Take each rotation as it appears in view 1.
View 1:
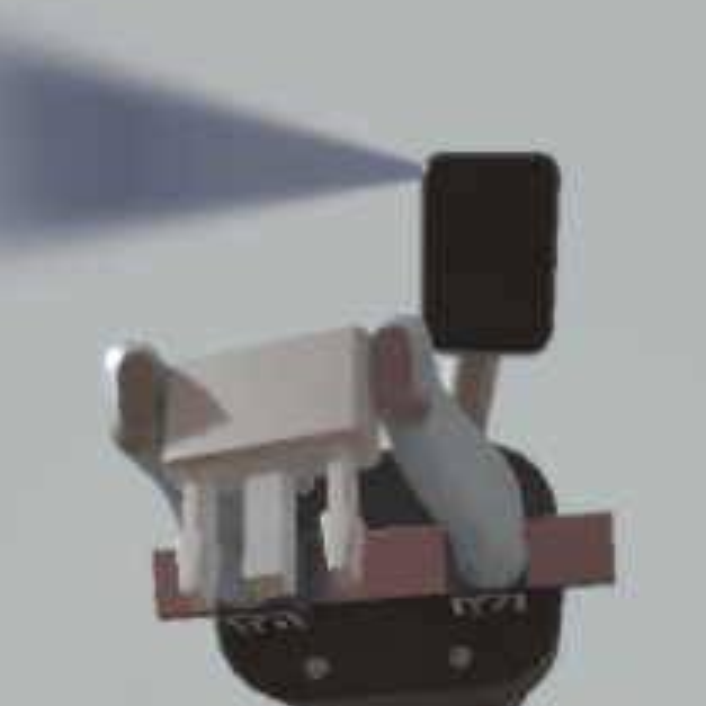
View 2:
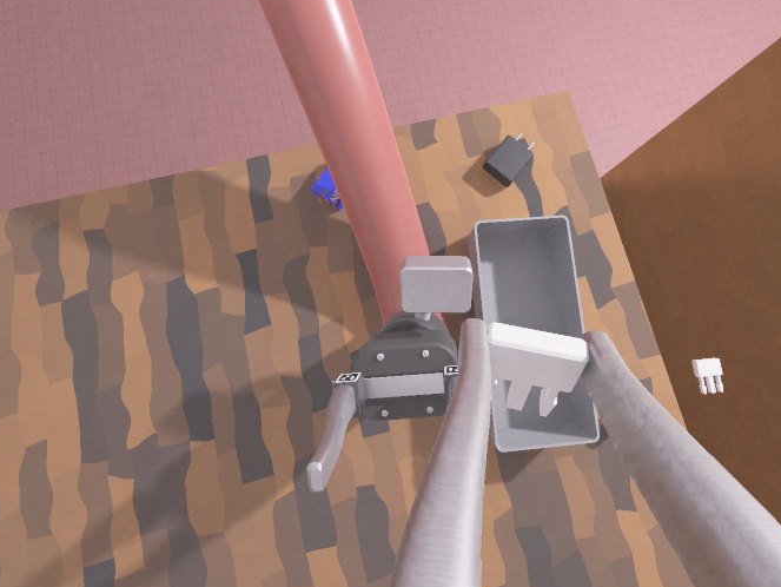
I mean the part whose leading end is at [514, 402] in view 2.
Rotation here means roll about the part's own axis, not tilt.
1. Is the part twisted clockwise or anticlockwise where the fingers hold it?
Anticlockwise
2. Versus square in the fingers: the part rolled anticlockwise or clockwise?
Anticlockwise
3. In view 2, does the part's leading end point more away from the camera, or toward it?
Away
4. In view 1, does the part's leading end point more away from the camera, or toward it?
Toward
